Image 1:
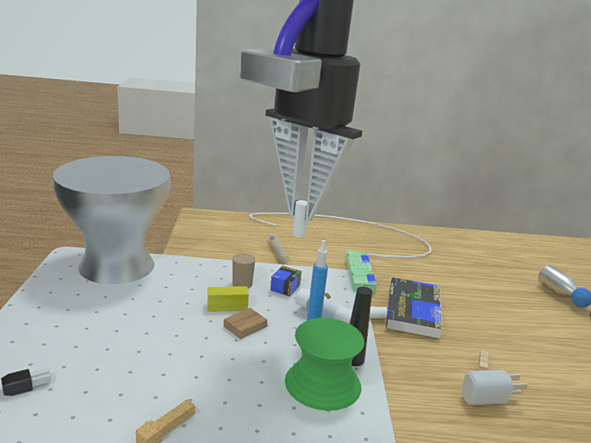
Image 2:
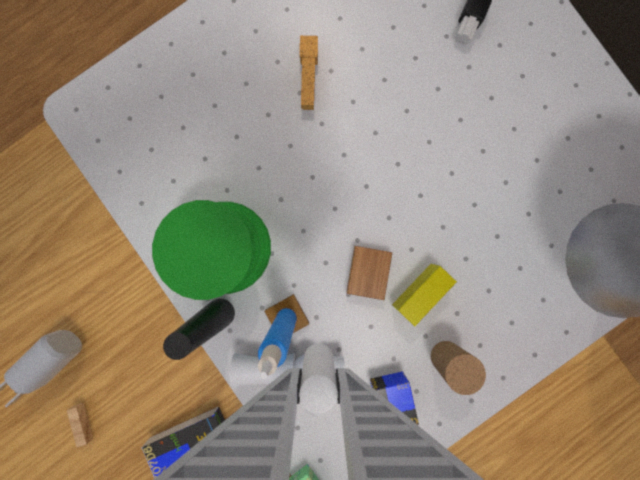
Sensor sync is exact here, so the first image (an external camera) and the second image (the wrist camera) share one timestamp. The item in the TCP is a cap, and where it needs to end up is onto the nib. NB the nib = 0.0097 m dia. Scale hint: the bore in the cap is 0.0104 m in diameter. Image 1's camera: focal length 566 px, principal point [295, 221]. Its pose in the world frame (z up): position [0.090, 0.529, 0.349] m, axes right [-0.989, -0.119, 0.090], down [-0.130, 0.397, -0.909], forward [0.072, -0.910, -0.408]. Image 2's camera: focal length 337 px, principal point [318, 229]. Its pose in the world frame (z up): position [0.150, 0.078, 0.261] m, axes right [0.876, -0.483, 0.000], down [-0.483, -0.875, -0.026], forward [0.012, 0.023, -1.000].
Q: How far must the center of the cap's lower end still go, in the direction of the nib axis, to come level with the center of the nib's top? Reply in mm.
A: 1.2 mm
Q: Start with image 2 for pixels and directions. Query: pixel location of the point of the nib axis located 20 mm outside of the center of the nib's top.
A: [254, 396]
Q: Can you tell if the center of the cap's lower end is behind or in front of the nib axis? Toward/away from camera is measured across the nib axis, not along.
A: in front
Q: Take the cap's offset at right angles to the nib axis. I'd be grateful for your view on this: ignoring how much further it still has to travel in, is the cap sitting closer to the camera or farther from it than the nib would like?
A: closer
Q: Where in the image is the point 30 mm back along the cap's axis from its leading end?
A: [318, 390]
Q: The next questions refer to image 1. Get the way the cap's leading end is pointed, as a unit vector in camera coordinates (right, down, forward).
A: [-0.10, 0.91, 0.40]
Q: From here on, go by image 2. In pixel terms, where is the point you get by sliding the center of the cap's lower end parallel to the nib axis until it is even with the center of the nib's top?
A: [318, 357]
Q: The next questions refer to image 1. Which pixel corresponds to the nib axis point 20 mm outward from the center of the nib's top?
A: [326, 222]
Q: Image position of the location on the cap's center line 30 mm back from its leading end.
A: [302, 205]
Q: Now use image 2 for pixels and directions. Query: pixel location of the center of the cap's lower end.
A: [318, 358]
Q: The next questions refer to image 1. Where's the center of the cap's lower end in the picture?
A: [298, 234]
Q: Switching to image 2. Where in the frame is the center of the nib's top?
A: [263, 375]
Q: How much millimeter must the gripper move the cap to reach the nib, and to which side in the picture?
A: 21.8 mm to the left
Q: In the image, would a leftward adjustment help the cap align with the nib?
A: Yes
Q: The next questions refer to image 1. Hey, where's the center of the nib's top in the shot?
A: [323, 240]
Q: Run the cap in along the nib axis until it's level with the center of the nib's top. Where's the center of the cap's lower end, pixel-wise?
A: [298, 235]
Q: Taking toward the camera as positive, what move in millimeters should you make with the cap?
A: 5.8 mm
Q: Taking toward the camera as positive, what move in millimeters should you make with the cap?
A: 5.8 mm
